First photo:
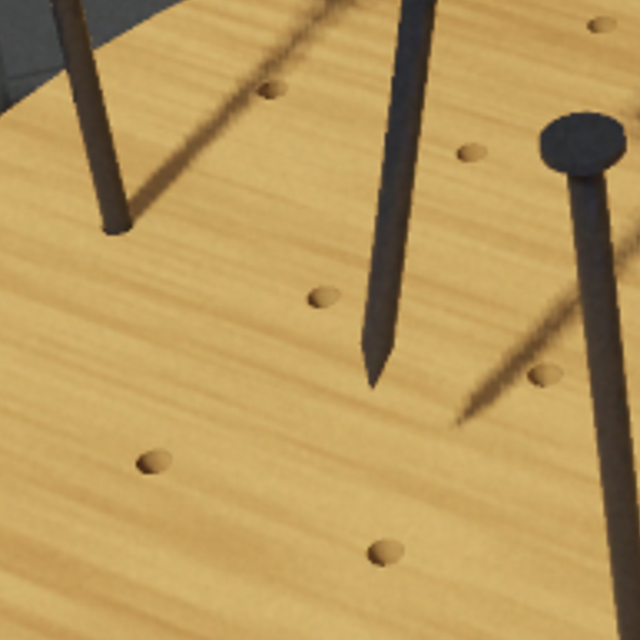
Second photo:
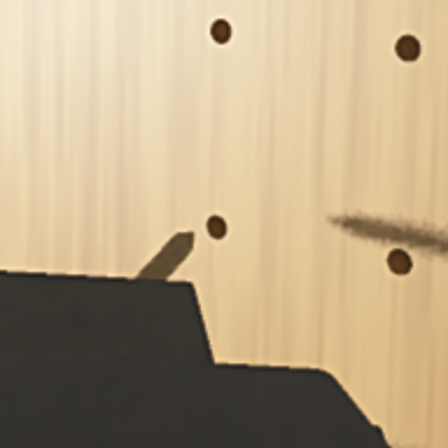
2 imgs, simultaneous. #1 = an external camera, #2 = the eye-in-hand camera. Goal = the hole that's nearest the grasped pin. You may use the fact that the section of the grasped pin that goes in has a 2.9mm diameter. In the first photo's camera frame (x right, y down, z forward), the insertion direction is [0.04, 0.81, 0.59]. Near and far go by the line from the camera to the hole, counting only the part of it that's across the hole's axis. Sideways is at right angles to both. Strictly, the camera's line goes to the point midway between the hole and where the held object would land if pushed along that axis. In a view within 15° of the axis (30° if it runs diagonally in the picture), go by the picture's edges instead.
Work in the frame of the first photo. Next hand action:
Swing the grasped pin's rear end 14 degrees left and 9 degrees toward the camera, pivoting on its tip. Shift the grasped pin 1.2 mm left and 5.7 mm toward the camera. Then slide it straight in.
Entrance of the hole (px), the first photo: (385,552)
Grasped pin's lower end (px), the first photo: (372,388)
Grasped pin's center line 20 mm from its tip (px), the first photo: (397,178)
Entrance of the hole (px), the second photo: (216,227)
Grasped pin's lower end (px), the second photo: (192,232)
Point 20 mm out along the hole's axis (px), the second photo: (126,260)
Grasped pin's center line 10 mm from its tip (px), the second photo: (167,260)
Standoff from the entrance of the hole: 13.6 mm
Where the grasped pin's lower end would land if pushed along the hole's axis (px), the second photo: (251,211)
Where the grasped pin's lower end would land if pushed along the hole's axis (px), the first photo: (392,504)
